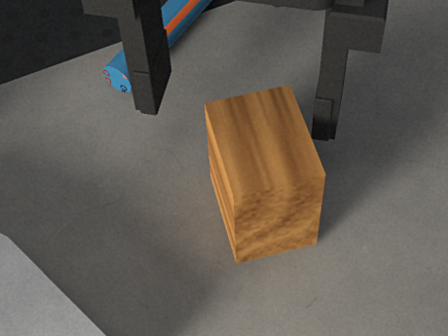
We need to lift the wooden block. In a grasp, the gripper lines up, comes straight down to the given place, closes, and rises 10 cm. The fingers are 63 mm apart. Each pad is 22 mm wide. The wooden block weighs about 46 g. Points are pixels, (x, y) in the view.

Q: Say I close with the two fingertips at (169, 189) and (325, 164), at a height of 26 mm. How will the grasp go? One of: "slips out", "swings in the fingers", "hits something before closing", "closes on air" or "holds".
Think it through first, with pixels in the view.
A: Way in: clear.
The fingers overlap it by 25 mm from their tips.
Width at the pads: 33 mm
Once gripped, the pads press on it head-on.
Weight: about 46 g
Center of mass: (262, 176), 1 mm horizontally from the middle of where it's gripped
The pads can hold that.
Answer: holds
